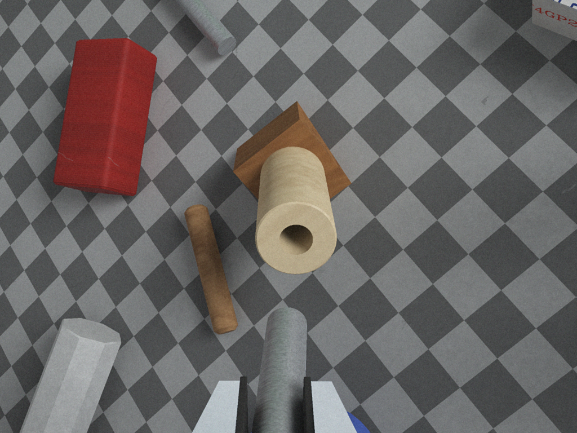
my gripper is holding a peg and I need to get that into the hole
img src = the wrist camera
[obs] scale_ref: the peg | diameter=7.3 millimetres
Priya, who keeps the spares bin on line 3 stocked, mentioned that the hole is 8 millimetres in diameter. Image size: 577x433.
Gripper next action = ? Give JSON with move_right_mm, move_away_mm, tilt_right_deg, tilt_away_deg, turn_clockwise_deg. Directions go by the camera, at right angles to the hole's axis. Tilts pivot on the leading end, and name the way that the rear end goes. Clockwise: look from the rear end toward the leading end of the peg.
{"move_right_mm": 2.5, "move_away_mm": 0.4, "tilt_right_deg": 3, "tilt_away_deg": 2, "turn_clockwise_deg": 0}

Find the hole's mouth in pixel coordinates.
(296, 239)

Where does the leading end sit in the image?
(286, 324)

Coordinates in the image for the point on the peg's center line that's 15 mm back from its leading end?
(282, 378)

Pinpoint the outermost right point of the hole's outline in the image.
(313, 239)

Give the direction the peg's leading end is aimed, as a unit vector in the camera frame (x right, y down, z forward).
[0.04, -0.40, 0.92]

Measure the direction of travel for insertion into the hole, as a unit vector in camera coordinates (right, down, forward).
[-0.01, -0.42, 0.91]

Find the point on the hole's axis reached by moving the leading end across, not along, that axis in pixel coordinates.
(300, 326)

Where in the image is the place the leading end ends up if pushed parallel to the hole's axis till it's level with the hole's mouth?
(285, 238)

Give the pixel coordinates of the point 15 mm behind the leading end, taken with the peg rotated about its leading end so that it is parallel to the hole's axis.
(287, 380)

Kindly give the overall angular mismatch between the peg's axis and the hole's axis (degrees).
4
